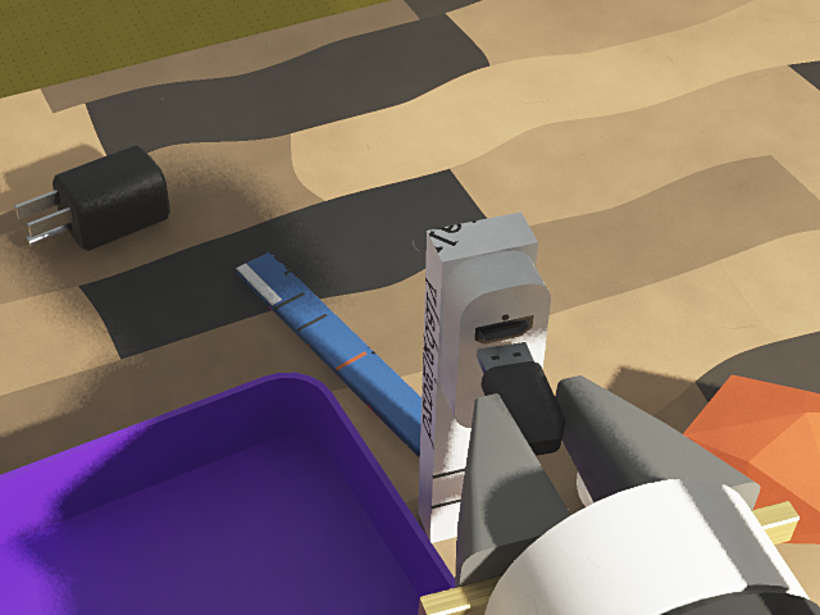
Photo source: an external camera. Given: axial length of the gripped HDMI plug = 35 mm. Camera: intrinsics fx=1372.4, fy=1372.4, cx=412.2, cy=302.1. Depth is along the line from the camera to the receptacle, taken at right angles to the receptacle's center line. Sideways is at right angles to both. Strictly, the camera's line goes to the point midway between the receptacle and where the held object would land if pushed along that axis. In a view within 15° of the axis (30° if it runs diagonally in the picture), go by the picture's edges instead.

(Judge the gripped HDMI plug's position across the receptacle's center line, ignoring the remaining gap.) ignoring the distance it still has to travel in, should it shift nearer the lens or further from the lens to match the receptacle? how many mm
nearer the lens, 2.5 mm
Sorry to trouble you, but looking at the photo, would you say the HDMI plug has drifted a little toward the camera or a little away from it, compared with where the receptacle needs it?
away
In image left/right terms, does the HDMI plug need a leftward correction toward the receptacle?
No
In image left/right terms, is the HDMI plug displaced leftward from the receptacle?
Yes
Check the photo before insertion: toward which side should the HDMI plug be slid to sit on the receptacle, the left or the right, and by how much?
The right, 3.2 mm
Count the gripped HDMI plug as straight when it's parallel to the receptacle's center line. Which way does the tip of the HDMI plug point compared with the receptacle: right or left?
Right
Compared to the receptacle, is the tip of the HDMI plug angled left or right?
Right.
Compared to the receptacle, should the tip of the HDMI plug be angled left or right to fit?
Left.
